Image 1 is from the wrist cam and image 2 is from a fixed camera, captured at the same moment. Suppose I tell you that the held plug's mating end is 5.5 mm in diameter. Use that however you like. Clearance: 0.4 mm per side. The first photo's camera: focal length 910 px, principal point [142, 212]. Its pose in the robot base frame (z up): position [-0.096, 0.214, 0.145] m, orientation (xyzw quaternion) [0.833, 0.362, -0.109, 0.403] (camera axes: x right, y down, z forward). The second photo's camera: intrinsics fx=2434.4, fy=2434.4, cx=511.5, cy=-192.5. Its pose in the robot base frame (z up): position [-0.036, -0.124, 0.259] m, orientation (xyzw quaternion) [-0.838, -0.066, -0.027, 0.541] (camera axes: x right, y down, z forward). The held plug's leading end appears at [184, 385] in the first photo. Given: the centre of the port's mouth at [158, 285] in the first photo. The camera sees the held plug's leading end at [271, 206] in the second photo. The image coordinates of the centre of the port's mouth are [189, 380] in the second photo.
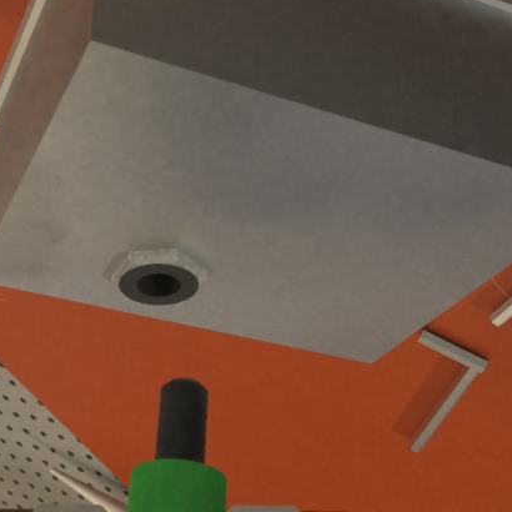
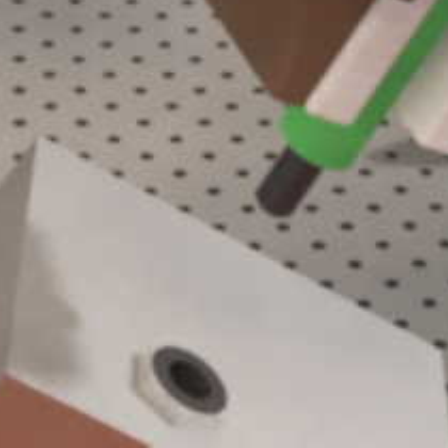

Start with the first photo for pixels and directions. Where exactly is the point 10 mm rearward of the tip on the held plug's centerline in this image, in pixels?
[179, 468]
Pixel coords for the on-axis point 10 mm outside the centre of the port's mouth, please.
[158, 350]
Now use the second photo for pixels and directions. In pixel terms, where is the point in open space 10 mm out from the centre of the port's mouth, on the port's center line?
[235, 324]
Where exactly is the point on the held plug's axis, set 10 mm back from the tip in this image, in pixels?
[311, 147]
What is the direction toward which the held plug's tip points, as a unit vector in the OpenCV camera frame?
[-0.53, 0.78, 0.32]
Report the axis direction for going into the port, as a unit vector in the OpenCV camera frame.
[-0.59, 0.75, 0.29]
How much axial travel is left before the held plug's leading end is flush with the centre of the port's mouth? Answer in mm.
20 mm
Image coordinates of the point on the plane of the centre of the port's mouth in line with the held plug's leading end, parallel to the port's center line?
[181, 318]
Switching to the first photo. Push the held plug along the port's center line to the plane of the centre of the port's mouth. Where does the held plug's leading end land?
[183, 240]
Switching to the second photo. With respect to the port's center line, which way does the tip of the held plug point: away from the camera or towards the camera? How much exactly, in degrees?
away, 2 degrees
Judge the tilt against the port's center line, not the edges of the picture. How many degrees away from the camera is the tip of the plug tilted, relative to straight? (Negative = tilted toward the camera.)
2°
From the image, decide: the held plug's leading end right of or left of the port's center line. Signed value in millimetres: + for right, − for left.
-6
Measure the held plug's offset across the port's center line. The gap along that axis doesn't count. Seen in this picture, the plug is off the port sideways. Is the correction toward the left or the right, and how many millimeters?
Toward the right, 6 mm
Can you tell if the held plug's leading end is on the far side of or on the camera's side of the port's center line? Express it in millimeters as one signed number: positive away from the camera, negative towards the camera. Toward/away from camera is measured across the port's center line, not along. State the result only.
10
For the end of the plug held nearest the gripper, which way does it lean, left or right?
left
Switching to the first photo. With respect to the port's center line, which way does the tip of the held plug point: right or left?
right
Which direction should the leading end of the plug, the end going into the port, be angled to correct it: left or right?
left
